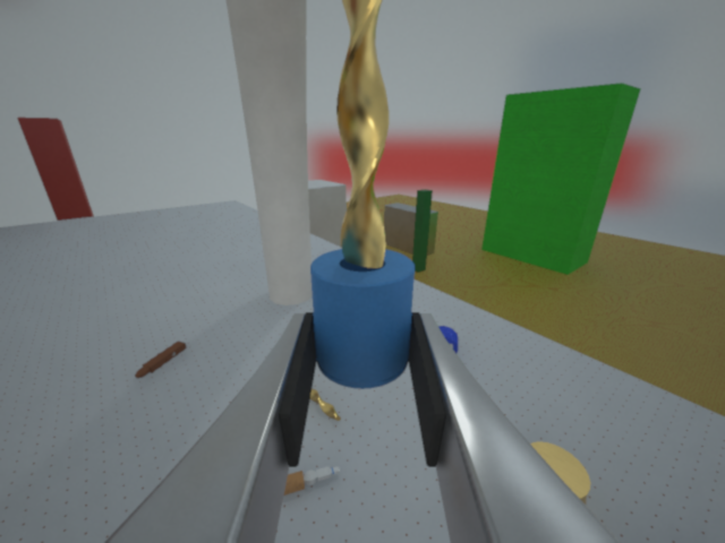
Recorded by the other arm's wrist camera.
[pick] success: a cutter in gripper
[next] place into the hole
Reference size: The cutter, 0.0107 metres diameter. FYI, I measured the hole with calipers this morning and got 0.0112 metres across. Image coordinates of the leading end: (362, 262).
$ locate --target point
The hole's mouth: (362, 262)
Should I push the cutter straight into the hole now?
Yes. It's lined up and straight, so slide it straight in.
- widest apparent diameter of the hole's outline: 46 px
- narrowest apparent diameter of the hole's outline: 17 px
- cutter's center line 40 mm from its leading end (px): (363, 68)
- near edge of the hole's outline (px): (362, 271)
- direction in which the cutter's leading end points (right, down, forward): [0.00, 0.92, 0.39]
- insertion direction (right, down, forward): [0.00, 0.92, 0.39]

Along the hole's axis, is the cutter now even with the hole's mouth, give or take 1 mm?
yes
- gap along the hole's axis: 0.1 mm
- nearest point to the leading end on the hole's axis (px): (362, 262)
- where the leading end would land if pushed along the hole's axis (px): (362, 262)
